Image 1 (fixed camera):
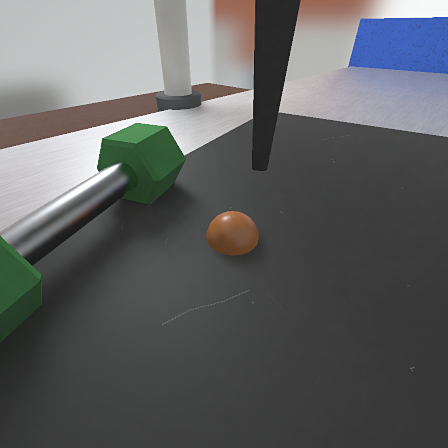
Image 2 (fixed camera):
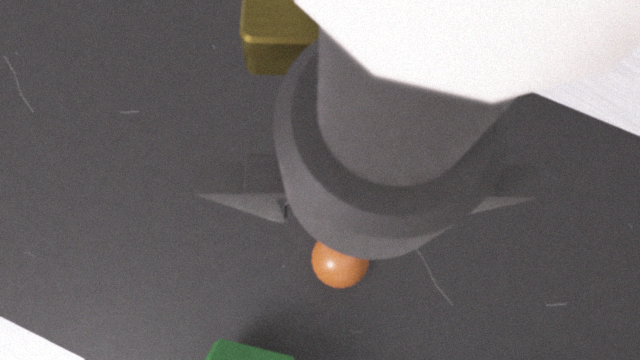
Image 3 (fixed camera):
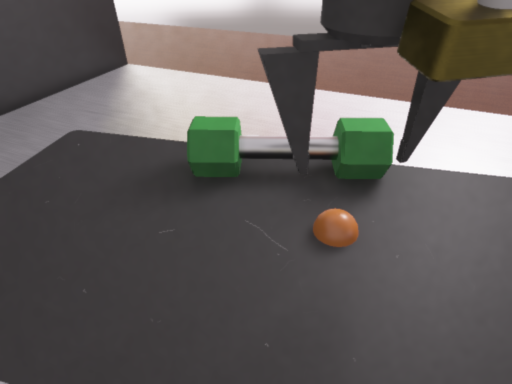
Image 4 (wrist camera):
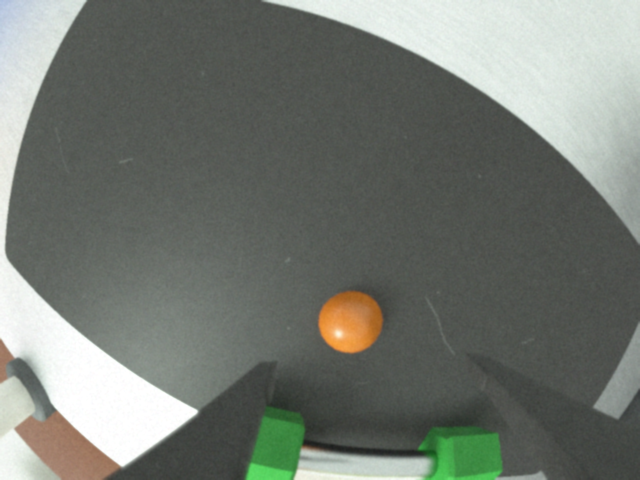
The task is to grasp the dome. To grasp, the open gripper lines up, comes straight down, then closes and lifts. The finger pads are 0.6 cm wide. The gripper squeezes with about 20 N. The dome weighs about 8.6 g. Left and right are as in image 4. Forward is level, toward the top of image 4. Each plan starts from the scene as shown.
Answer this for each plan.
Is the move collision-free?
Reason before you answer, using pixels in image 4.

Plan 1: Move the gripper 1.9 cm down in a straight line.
Path of the gripper's tip: (376, 368) to (368, 343)
Height above the table: 7.4 cm to 5.4 cm
Nothing is in the way.
Answer: Yes.

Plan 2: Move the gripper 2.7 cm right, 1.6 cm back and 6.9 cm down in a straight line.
Path of the gripper's tip: (376, 368) to (399, 325)
Height above the table: 7.4 cm to 0.5 cm
After 6.4 cm, a finger hits the dome at (335, 334).
Answer: No.
